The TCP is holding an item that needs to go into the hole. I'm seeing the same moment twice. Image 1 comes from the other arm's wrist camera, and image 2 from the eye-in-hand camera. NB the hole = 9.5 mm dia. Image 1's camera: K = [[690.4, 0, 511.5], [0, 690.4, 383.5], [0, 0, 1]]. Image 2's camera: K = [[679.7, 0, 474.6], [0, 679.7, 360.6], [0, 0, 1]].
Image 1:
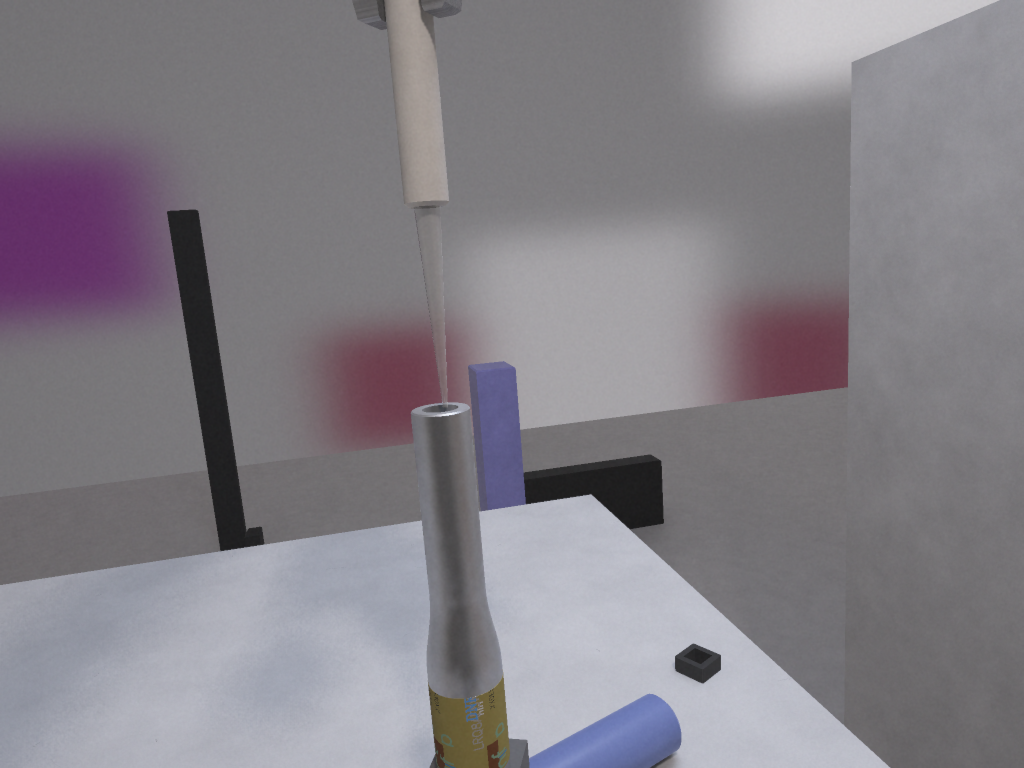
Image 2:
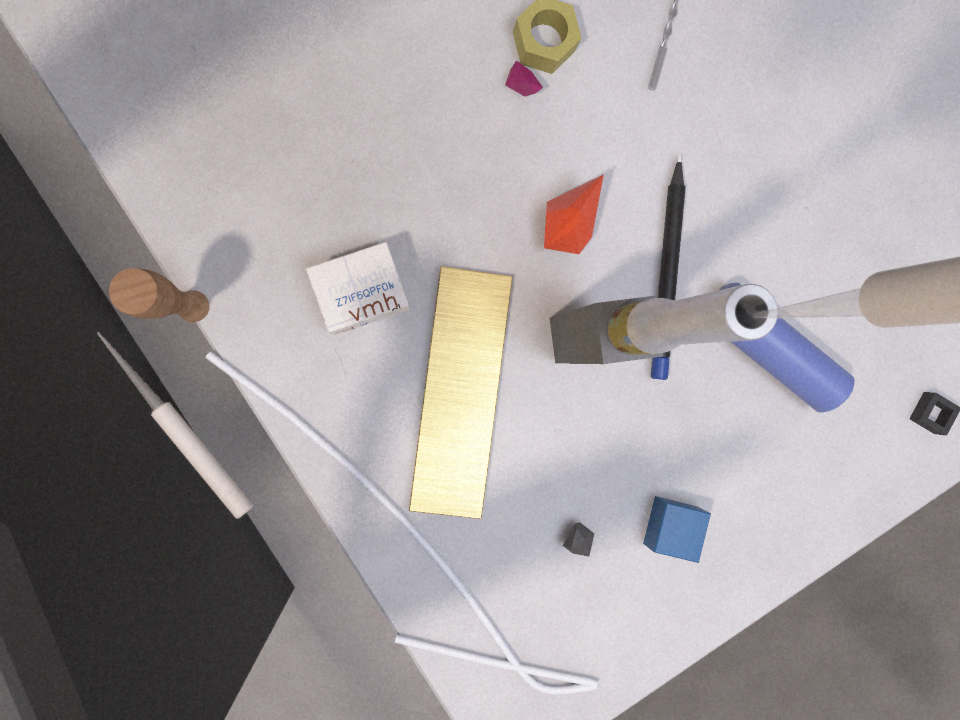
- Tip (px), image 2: [755, 315]
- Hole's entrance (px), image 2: [751, 311]
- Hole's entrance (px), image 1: [440, 408]
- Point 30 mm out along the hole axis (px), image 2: [816, 302]
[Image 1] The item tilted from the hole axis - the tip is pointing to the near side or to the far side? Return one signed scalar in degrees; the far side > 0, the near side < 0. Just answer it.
0
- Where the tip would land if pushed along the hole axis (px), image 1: [445, 407]
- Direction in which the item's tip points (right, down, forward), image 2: [-0.08, 0.00, 1.00]
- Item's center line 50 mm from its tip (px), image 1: [427, 210]
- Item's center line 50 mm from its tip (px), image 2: [879, 300]
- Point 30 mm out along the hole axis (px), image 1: [429, 292]
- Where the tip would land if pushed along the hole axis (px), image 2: [754, 315]
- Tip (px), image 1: [445, 407]
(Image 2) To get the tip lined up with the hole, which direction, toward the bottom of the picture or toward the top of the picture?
Up
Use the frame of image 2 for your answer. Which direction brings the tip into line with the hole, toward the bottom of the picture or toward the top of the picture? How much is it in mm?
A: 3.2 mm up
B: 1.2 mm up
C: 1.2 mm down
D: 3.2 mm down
B
